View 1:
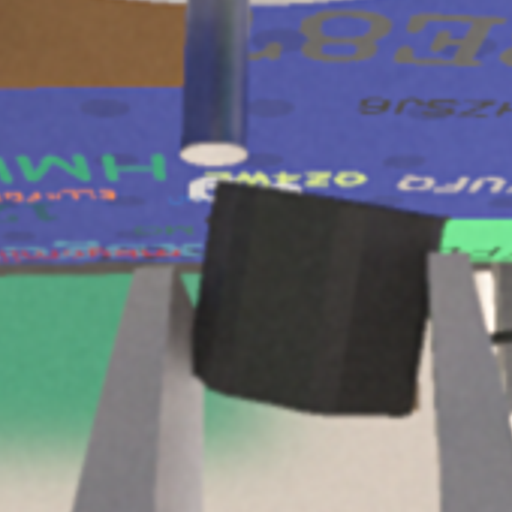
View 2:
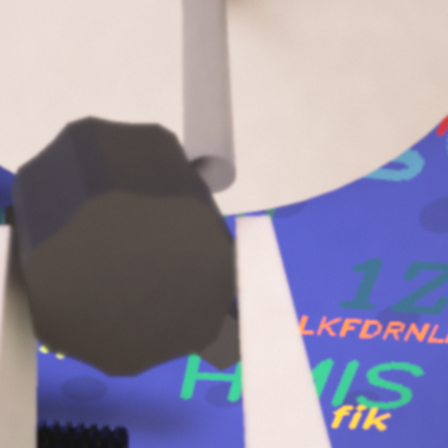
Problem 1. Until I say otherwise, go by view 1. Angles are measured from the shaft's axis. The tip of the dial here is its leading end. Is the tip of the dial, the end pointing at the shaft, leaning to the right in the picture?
Yes
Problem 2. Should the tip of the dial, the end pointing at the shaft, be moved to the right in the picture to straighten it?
No
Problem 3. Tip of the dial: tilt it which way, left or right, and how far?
10.2° to the left
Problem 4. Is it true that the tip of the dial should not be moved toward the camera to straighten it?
Yes
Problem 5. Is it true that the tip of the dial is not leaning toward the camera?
No
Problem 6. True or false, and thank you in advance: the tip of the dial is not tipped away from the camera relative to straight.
True
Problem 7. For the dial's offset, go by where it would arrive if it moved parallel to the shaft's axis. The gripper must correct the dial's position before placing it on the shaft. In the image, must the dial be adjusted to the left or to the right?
To the left
